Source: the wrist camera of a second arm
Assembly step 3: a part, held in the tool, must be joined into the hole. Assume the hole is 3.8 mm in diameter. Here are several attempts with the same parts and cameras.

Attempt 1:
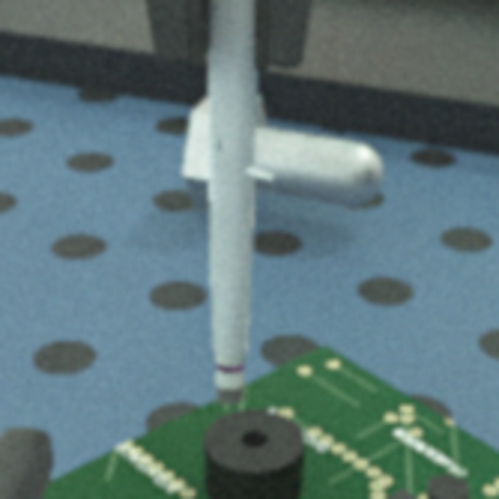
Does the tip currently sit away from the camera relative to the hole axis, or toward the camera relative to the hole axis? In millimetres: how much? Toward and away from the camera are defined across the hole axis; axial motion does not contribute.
1 mm away
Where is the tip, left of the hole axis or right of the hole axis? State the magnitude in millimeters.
3 mm left
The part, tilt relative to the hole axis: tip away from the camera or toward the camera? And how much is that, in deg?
8.1° toward

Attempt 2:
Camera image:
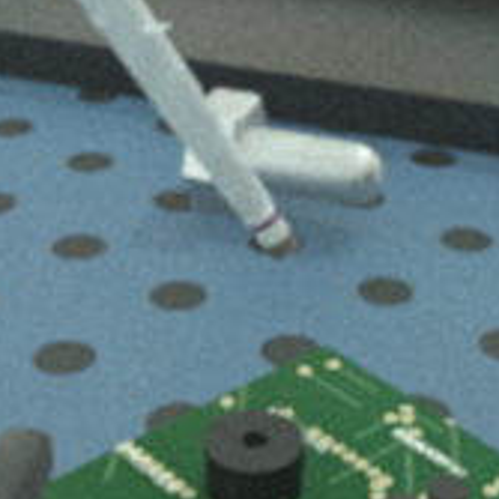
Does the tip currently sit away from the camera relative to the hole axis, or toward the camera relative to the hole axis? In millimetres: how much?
1 mm toward
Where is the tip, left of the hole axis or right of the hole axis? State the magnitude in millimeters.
4 mm right
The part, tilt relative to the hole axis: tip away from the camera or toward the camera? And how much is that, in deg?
4.5° away

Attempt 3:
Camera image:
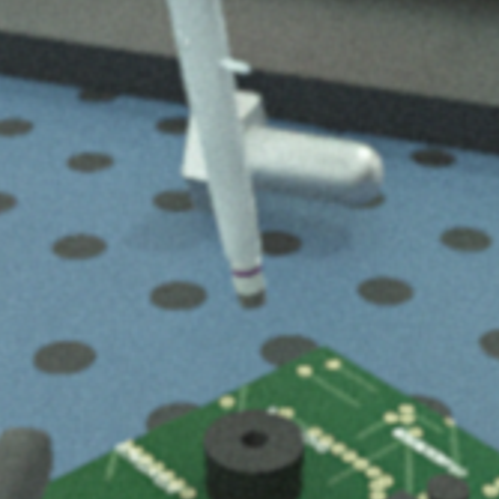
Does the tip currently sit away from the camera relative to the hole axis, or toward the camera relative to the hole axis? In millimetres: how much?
2 mm away
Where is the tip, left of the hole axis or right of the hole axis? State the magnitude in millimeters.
0 mm
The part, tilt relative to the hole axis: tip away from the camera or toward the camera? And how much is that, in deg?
0.9° toward

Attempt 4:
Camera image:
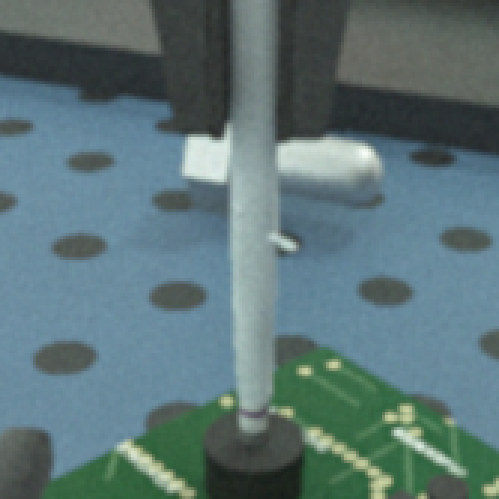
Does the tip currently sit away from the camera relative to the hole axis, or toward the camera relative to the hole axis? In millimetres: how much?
0 mm
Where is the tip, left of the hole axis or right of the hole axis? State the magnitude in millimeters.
0 mm
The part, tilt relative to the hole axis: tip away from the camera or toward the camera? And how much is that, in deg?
0.0°

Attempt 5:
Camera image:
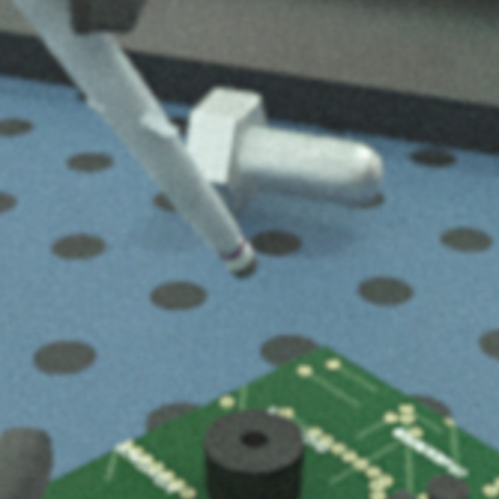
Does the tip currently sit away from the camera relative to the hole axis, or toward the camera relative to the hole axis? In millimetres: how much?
1 mm toward
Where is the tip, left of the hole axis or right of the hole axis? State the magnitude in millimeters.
1 mm left
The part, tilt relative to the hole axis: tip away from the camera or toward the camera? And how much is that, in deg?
28.2° away
